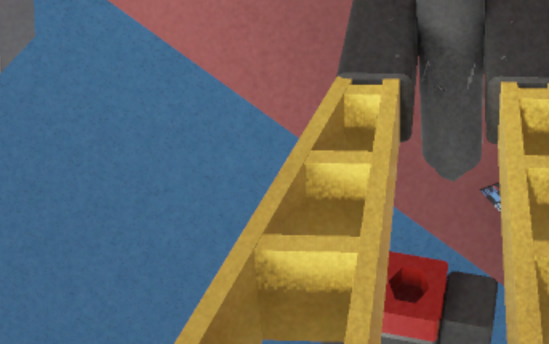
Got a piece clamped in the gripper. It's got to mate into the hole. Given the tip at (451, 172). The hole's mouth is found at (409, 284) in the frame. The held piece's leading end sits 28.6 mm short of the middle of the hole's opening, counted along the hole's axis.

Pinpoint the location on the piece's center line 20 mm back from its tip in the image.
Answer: (451, 81)
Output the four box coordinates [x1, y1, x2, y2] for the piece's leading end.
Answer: [442, 164, 461, 181]
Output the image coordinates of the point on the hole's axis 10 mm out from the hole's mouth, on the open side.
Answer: (411, 249)
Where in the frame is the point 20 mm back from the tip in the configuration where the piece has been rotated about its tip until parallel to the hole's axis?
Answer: (460, 80)
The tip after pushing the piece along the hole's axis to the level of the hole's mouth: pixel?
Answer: (441, 281)
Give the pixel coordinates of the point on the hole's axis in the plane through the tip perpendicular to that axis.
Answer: (415, 175)
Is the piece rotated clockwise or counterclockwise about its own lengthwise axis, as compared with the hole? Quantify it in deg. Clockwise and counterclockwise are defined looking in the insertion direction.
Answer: 15° clockwise
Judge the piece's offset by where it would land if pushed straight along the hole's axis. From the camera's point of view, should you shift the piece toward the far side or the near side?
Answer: The near side
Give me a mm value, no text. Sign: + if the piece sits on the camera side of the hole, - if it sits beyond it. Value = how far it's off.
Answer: -1
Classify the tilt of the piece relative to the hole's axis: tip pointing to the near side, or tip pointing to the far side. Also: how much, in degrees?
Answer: 1° to the far side
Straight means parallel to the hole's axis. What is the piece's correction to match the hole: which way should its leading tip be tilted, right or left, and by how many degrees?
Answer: Left, 4 degrees
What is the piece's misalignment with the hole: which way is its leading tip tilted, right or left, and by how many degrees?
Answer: Right, 4 degrees
